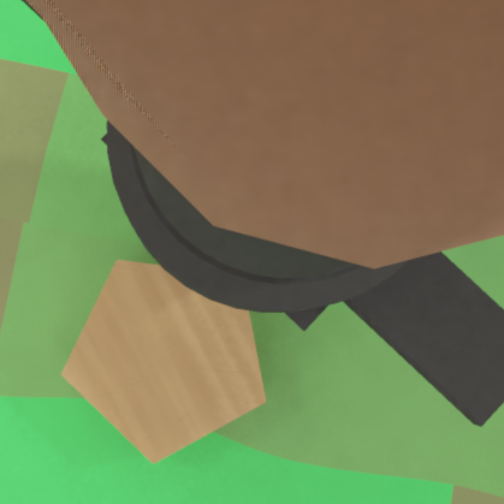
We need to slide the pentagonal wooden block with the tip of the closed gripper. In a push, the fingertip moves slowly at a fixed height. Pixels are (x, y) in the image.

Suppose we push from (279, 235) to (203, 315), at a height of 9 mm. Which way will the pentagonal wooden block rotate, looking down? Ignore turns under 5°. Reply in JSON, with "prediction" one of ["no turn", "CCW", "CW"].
{"prediction": "no turn"}
